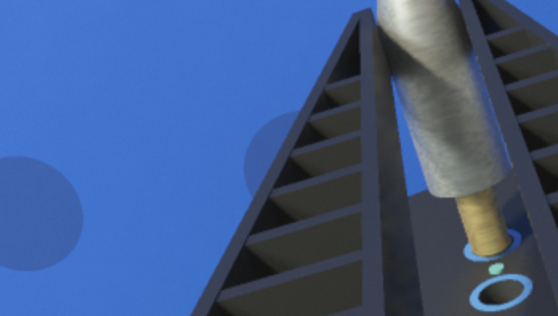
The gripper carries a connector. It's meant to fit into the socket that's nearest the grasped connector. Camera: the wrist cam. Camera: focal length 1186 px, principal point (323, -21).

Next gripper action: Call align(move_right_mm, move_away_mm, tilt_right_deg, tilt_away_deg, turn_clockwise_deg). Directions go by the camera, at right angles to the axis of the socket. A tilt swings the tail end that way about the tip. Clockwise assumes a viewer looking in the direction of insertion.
align(0.2, 2.2, 0, -3, 0)
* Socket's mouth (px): (492, 244)
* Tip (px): (493, 250)
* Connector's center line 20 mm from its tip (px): (449, 116)
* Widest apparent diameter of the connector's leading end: 28 px
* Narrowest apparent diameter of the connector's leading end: 12 px
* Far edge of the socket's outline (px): (489, 235)
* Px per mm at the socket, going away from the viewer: 3.4
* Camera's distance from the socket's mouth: 17.0 cm
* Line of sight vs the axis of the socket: 63 degrees
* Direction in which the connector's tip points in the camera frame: [0.31, 0.93, 0.17]
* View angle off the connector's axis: 66 degrees
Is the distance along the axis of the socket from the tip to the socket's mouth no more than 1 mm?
Yes
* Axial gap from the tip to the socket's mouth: 0 mm
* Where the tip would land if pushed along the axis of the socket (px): (493, 252)
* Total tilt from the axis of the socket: 3 degrees
